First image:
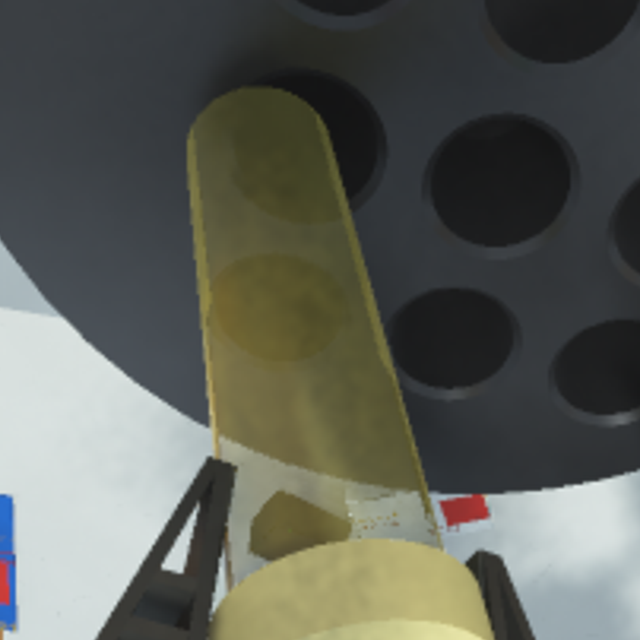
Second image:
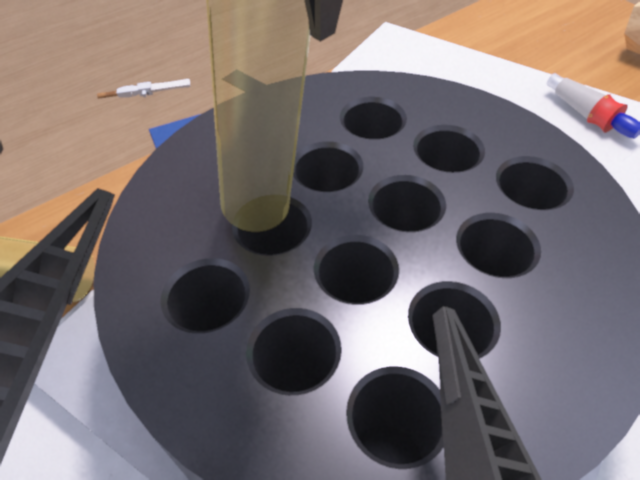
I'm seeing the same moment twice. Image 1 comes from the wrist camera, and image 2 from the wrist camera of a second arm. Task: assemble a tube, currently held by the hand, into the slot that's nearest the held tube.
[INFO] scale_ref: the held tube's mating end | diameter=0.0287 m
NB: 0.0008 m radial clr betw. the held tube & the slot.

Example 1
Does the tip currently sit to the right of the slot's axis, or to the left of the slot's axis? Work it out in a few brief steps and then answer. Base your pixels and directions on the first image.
Tip at (259, 152), slot at (305, 150)
Gap along the axis ≈ 6.4 mm
Pushed straight in, it lands at (262, 138)
Its miss has a component of 44.4 px to the left
Scale that way ≈ 4.94 px/mm
Offset = 44.4 / 4.94 = 9.0 mm
Final answer: left
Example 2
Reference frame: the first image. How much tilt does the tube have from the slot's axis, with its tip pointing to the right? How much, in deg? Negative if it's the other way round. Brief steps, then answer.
Tip at (259, 152)
50 mm back along its center line: (287, 307)
If it were straight, that would be at (230, 294)
The difference has a component of 58.8 px to the right
At about 6.13 px/mm, that's 58.8 / 6.13 = 9.6 mm
Its rear end leans asin(9.6 / 50) = 11° that way, so its tip points to the left
Final answer: -11
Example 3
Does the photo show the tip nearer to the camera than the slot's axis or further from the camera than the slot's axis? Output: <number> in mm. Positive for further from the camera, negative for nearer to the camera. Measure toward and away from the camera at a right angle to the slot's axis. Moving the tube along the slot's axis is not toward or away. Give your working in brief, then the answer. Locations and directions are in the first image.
The first image: tip at (259, 152), slot at (305, 150)
The second image: tip at (255, 203), slot at (272, 223)
Let g be the gap along the axis, d the offset away from the first image's camera, and s the offset to the right in the first image
s ≈ -9.0 mm
In the first image it looks 2.0 mm out along the axis: 0.45 g + 0.89 d + 0.04 s = 2.0
In the second image it looks 9.3 mm out along the axis: 0.65 g - 0.54 d - 0.54 s = 9.3
Solving: g = 6.4 mm, d = -0.6 mm
Final answer: -0.6
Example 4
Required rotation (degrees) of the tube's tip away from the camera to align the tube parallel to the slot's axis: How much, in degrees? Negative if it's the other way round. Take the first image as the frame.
1
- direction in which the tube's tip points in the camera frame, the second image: [-0.13, 0.51, 0.85]
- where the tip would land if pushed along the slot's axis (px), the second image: (256, 213)
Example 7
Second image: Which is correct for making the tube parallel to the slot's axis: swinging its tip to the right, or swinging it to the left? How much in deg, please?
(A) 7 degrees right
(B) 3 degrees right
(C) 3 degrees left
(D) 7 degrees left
A
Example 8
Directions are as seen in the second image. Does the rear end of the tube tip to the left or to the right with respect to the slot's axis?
right
